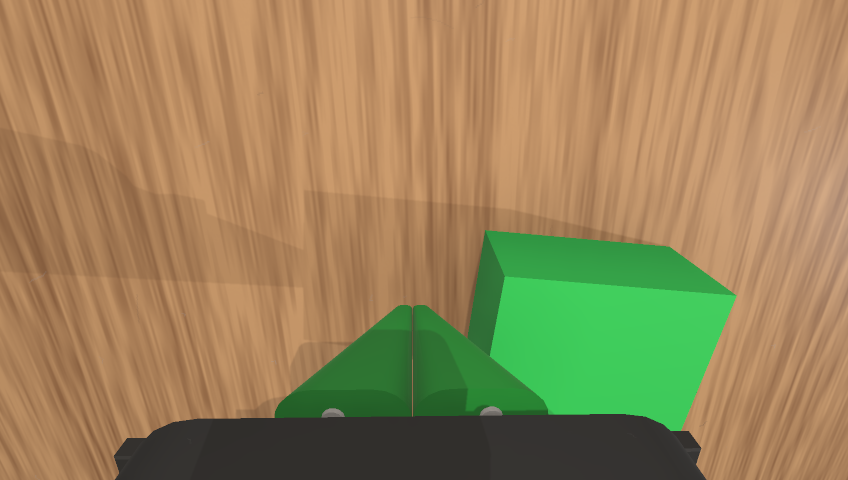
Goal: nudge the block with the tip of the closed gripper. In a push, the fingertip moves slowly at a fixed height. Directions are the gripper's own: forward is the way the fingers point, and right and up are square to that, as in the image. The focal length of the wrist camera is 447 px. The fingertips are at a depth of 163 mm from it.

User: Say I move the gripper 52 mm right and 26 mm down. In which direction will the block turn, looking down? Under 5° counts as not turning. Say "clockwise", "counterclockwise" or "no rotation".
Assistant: counterclockwise
